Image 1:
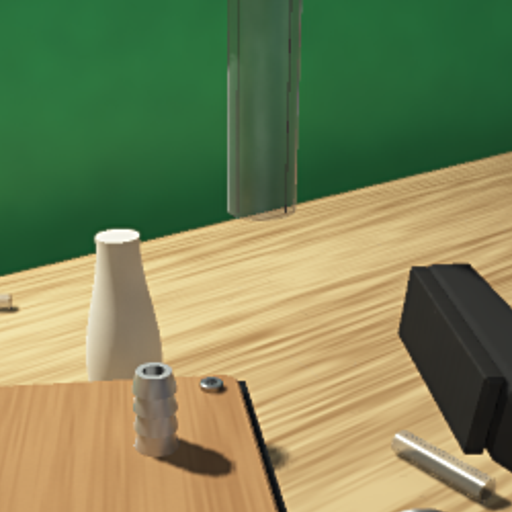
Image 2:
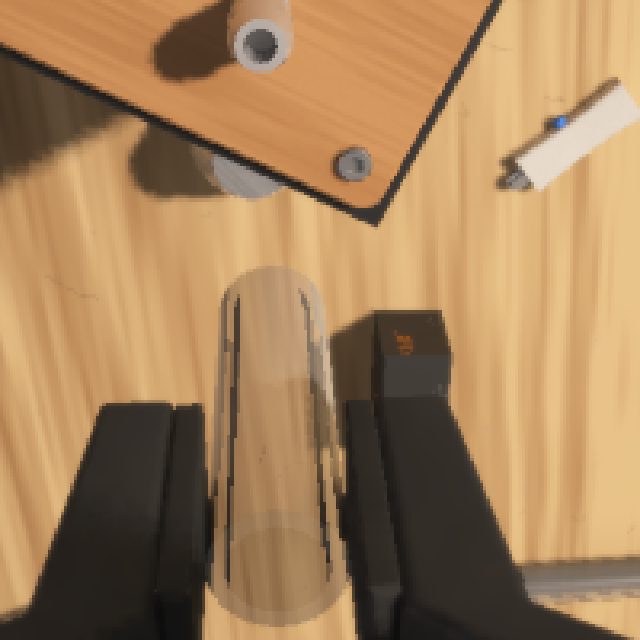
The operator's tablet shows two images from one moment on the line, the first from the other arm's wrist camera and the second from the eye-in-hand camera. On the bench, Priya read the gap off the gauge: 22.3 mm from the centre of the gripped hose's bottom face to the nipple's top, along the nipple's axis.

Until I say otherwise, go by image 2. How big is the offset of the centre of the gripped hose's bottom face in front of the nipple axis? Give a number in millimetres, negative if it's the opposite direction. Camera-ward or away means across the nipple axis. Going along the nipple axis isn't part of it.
-21.0
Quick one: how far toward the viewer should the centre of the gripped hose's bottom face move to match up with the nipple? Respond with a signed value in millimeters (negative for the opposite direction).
21.0
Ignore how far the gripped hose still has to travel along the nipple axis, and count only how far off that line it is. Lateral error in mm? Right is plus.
0.7 mm
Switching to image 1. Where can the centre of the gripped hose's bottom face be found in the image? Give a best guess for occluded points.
(261, 211)
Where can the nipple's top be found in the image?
(153, 370)
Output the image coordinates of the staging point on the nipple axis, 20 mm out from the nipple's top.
(148, 251)
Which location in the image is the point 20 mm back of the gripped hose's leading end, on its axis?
(263, 83)
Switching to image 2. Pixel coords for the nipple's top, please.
(260, 46)
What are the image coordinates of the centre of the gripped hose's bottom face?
(272, 312)
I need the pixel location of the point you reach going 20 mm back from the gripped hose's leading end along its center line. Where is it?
(274, 412)
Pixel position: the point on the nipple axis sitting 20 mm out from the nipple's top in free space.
(261, 101)
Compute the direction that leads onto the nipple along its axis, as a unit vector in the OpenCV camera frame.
[-0.02, -0.52, 0.85]
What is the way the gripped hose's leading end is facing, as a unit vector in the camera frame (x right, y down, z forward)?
[-0.02, -0.52, 0.85]
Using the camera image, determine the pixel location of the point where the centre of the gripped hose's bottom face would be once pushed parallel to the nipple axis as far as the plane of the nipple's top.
(270, 228)
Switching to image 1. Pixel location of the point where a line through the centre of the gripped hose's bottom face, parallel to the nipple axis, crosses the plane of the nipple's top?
(259, 337)
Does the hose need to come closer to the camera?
Yes.
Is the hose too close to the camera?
No.
